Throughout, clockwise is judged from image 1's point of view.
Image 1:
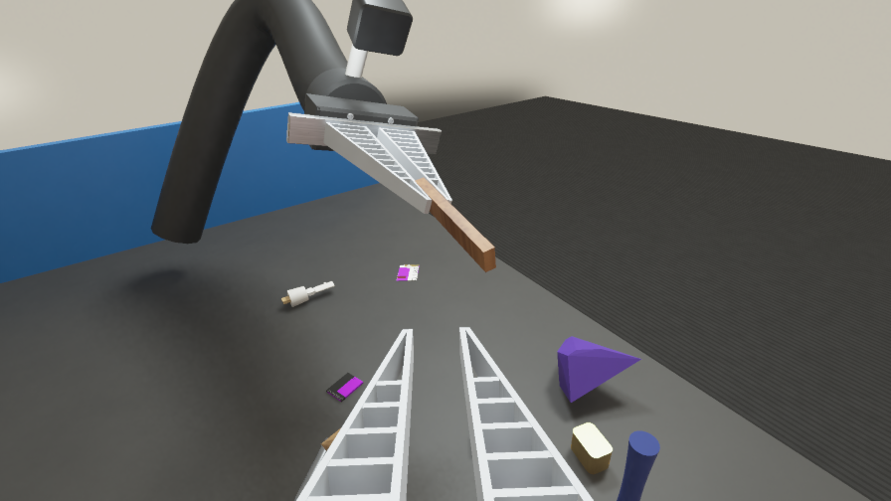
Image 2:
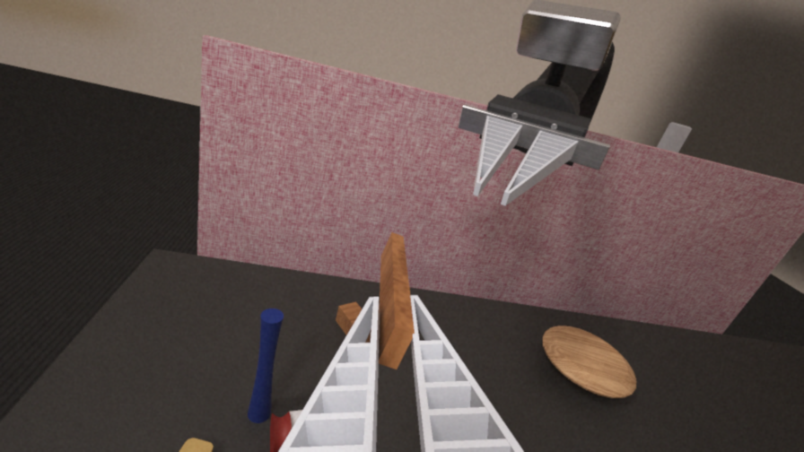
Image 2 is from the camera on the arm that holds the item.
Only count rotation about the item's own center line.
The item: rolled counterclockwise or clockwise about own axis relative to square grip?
Counterclockwise

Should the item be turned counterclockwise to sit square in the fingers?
No

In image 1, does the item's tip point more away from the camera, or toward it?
Toward
